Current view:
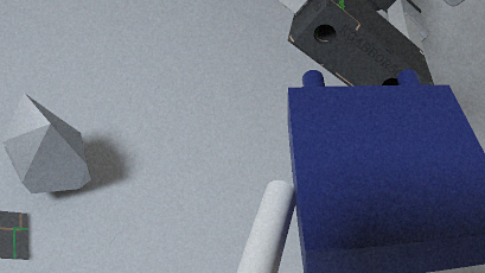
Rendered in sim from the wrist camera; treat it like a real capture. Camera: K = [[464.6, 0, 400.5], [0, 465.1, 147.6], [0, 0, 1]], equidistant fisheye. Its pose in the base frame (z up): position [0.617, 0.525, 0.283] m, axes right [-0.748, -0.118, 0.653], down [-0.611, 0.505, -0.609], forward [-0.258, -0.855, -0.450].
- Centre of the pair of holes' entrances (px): [359, 61]
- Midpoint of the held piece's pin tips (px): [360, 77]
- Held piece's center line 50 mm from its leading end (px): [391, 180]
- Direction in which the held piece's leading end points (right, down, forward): [-0.23, -0.68, 0.70]
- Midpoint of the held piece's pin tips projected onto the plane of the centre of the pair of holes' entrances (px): [359, 61]
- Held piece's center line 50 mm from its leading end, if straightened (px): [368, 169]
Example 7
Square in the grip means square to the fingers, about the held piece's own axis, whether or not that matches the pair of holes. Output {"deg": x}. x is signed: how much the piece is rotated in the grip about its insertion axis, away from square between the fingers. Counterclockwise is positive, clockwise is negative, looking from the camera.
{"deg": -10}
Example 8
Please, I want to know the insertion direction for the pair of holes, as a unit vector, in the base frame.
[0.25, -0.97, -0.05]
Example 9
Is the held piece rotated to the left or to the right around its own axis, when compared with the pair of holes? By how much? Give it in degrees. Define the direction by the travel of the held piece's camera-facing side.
Left, 37°
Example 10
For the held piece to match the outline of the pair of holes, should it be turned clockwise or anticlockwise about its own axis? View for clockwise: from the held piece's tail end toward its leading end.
Clockwise
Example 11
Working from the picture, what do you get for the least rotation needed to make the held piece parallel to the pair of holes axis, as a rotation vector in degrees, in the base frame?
[0, 0, -10]
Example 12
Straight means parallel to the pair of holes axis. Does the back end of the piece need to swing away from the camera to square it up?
No
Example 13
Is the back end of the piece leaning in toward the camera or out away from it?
away
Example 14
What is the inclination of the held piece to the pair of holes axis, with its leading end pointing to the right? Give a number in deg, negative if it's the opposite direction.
-7
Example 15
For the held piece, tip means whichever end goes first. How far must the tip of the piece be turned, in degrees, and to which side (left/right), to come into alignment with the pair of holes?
7 degrees, right
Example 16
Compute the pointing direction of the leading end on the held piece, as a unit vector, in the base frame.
[0.41, -0.91, -0.05]
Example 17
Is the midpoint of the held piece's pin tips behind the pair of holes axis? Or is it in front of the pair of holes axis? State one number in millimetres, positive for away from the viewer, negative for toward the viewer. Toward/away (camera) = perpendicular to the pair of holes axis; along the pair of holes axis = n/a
-0.2
